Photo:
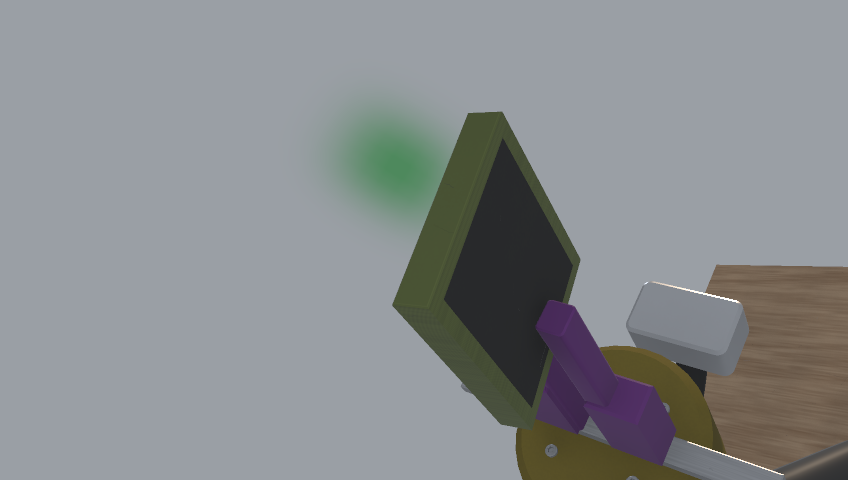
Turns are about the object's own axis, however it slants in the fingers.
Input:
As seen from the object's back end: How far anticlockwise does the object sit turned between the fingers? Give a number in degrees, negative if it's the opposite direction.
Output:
-9.9
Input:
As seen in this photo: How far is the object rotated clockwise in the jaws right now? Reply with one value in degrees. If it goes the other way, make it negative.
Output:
-9.9
